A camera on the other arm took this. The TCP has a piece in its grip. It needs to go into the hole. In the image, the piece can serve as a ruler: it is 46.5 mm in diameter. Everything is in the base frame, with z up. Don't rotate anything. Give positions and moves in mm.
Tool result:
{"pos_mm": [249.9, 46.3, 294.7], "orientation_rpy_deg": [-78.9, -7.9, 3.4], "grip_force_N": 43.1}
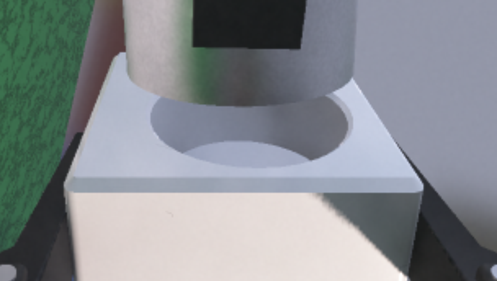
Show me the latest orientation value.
[-78.9, -7.9, 3.4]

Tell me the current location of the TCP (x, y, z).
[249.9, 46.3, 294.7]
